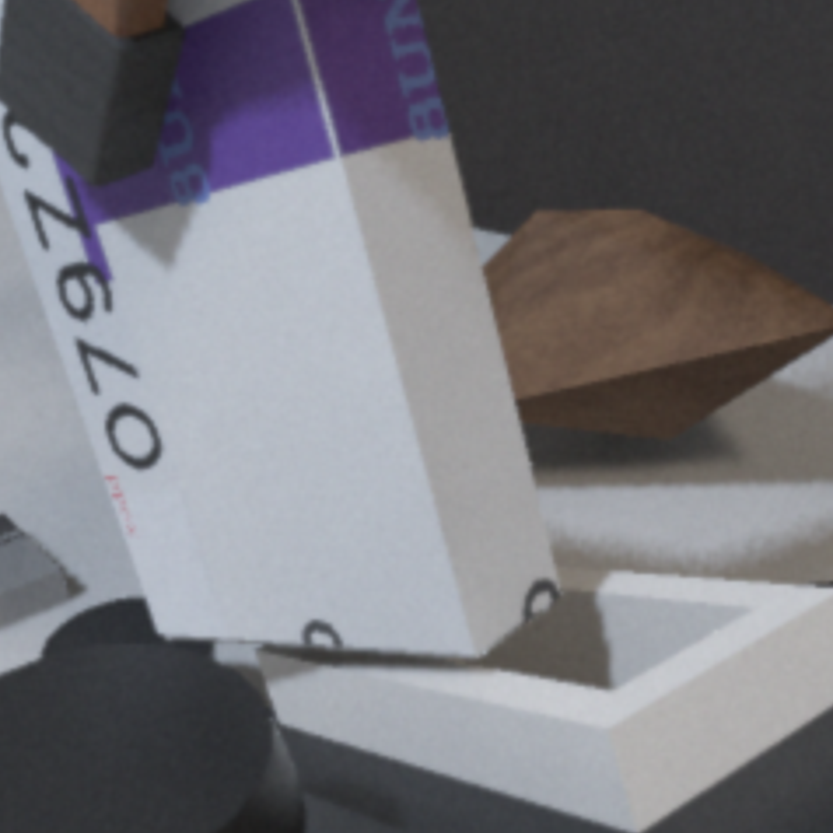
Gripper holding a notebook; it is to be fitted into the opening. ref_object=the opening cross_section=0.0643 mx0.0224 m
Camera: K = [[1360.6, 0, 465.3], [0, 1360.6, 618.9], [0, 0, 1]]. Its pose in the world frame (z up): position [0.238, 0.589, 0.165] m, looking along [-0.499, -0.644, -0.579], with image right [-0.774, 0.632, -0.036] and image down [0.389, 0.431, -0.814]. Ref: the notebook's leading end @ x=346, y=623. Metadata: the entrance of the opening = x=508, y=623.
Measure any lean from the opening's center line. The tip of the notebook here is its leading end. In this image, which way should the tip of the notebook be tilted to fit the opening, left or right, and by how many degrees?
Right, 2 degrees

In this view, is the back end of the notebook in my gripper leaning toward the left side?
No

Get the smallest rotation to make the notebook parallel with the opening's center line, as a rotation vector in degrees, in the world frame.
[3, 0, 0]

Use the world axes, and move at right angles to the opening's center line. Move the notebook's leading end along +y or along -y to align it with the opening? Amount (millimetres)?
+y, 15 mm

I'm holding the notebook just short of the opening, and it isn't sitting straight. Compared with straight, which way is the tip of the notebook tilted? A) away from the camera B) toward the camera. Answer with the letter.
A

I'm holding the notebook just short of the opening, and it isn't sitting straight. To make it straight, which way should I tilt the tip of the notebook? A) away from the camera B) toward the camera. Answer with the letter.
B

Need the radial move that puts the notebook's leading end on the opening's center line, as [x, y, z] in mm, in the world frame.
[-13.3, 15.4, 6.5]

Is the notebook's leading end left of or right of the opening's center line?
left

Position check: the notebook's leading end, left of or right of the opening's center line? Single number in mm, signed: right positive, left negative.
-20

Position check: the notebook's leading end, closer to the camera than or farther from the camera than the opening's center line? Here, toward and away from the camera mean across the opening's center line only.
farther

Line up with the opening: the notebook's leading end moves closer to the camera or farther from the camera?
closer

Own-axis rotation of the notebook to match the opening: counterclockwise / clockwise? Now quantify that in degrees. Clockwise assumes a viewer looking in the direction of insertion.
clockwise, 14 degrees

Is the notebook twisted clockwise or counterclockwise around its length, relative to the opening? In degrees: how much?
counterclockwise, 14 degrees
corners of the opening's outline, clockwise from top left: x=313, y=636, x=438, y=576, x=757, y=607, x=612, y=691
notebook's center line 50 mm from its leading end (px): x=230, y=238
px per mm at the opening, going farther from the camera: 2.4
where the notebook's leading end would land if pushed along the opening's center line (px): x=356, y=652
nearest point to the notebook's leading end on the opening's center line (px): x=499, y=592
